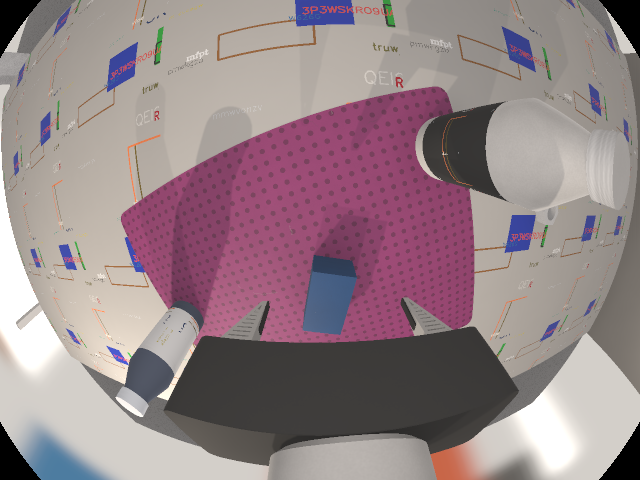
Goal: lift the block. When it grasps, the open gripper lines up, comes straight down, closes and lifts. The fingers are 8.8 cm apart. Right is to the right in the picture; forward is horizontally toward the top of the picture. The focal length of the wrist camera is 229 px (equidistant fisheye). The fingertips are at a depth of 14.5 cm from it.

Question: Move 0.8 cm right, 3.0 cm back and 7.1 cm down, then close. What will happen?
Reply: It's held firmly, and lifts cleanly.

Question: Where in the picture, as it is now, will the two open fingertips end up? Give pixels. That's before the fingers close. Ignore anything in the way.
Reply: (294, 286) and (382, 284)

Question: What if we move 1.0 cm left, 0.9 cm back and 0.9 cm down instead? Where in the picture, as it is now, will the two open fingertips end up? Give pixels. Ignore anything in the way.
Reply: (259, 306) and (381, 304)

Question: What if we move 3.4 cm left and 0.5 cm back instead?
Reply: (224, 306) and (351, 309)

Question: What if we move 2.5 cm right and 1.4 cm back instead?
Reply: (307, 320) and (428, 313)

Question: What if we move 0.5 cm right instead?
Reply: (277, 304) and (407, 300)
